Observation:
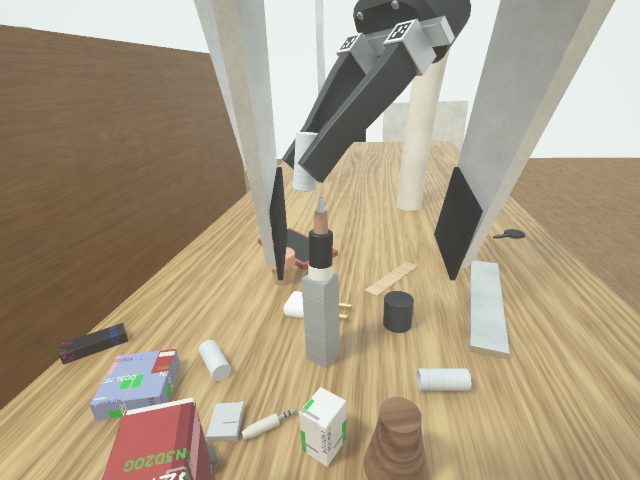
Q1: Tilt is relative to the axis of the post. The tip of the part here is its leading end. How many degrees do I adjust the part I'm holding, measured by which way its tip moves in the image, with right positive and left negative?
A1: 4°
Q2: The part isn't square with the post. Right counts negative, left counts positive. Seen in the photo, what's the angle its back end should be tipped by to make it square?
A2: 4°
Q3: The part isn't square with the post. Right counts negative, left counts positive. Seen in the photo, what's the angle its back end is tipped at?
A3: -4°
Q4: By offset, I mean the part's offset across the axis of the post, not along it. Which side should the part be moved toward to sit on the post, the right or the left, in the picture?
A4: right
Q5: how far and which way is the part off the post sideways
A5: 12 mm left
